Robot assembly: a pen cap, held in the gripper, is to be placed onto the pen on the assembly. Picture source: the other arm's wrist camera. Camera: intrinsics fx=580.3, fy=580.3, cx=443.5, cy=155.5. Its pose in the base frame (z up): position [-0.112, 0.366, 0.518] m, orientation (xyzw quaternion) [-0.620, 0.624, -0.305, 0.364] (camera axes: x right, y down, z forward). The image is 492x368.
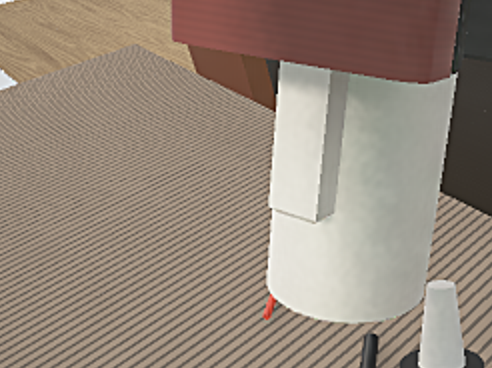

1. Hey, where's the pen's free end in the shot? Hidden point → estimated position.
(441, 284)
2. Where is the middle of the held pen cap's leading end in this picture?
(347, 284)
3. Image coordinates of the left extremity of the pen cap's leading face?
(268, 276)
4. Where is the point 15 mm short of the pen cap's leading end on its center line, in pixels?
(364, 133)
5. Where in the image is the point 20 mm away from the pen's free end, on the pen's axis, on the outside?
(439, 99)
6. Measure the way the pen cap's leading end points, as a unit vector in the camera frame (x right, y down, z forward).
[-0.14, 0.96, 0.23]
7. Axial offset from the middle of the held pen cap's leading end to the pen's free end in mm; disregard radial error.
2.2 mm
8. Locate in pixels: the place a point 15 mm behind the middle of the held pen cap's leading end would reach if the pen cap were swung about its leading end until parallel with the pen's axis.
(343, 128)
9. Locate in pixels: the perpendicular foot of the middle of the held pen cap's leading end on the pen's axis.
(440, 264)
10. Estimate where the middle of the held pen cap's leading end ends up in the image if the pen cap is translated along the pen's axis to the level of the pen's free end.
(347, 306)
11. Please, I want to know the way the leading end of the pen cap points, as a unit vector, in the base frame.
[-0.34, 0.20, -0.92]
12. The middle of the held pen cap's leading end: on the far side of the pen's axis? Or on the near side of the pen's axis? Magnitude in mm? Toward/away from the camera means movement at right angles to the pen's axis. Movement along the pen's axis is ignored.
Near side, 6.0 mm
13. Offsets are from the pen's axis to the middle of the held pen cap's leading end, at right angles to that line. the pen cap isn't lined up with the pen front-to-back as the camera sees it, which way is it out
forward, toward the camera
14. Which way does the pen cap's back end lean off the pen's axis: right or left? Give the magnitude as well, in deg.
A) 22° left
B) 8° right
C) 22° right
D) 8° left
B
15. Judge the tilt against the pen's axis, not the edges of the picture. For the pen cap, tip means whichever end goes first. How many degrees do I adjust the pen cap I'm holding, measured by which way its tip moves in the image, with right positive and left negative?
8°
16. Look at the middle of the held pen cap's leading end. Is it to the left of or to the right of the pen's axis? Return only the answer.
Left
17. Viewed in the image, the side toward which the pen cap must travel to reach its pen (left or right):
Right
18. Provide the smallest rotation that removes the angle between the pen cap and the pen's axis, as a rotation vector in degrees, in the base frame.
[-8, 8, 5]
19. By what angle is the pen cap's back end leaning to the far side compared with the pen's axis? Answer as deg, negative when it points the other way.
-10
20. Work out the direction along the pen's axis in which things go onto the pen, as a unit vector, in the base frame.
[-0.48, 0.04, -0.88]
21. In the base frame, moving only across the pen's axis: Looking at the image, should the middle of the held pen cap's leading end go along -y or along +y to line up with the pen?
-y
